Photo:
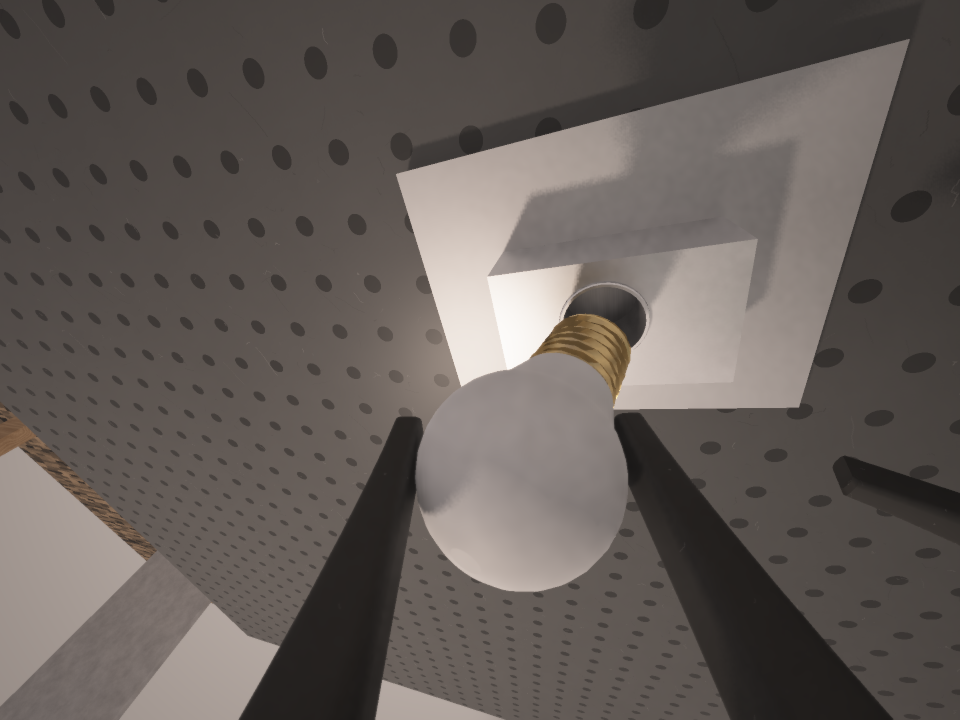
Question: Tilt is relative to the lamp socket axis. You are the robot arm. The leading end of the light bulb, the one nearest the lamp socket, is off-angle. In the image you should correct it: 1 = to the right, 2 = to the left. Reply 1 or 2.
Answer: 2

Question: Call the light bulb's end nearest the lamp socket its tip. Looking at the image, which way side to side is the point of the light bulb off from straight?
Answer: Right

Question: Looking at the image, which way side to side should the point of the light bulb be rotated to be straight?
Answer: Left

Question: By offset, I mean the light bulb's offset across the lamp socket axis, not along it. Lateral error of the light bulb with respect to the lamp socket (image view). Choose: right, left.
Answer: Left
